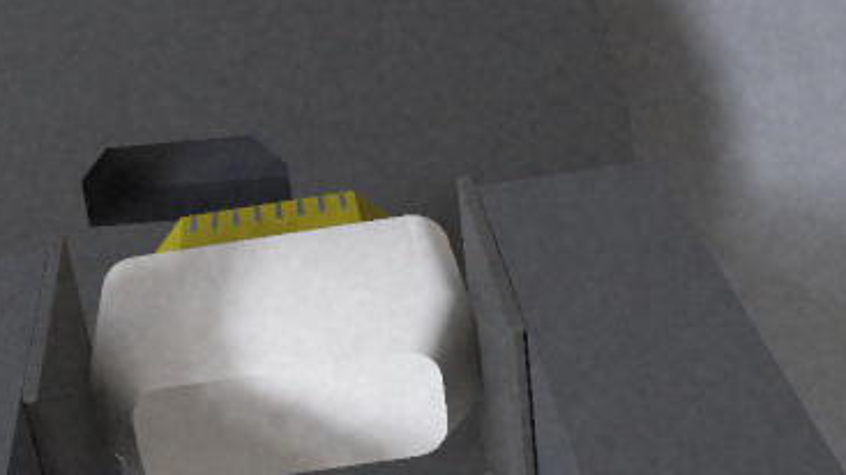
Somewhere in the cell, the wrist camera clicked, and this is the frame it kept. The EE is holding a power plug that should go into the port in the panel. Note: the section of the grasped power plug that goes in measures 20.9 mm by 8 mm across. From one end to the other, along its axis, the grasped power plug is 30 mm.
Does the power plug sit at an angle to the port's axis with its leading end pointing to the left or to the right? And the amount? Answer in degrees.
6.4° left
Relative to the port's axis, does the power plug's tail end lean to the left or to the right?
Right
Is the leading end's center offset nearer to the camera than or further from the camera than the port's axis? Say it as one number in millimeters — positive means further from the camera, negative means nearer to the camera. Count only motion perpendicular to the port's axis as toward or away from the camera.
-8.1
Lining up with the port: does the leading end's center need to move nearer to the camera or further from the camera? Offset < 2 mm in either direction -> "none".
Further
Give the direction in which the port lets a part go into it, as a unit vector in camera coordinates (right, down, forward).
[0.13, -0.43, 0.89]
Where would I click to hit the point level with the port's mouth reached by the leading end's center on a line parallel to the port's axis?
(297, 137)
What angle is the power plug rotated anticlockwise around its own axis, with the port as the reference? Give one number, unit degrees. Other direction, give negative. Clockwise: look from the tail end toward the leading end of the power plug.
+1.2
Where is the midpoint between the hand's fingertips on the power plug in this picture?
(283, 346)
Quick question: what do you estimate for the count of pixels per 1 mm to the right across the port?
9.8
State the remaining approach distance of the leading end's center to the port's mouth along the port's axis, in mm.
24.6 mm
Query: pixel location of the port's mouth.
(184, 181)
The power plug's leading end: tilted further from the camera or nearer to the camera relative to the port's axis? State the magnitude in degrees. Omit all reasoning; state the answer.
4.4° further
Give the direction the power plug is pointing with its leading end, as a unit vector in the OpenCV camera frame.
[0.00, -0.39, 0.92]
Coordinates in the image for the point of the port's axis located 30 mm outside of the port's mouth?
(132, 323)
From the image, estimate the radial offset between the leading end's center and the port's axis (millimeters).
12.7
